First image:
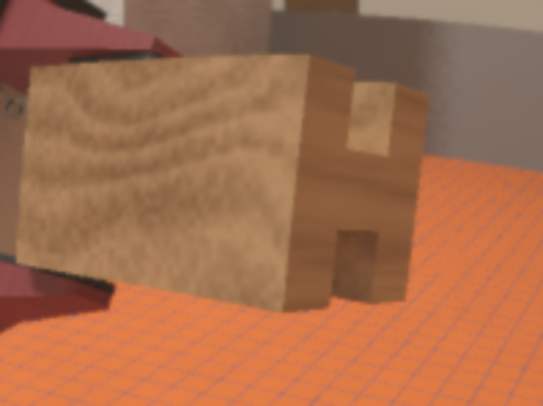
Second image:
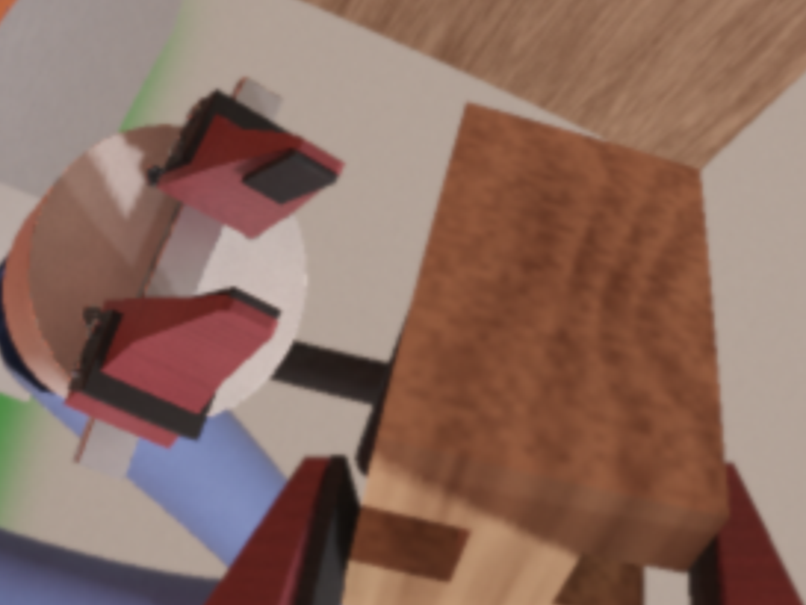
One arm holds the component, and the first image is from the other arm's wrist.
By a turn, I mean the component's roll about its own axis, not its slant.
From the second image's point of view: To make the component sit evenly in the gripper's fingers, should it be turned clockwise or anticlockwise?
Anticlockwise
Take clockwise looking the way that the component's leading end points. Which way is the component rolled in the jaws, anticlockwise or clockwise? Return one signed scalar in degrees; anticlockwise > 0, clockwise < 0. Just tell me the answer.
-18
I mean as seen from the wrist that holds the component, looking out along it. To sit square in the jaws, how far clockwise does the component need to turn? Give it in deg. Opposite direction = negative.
-18
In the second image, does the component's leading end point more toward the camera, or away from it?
Away
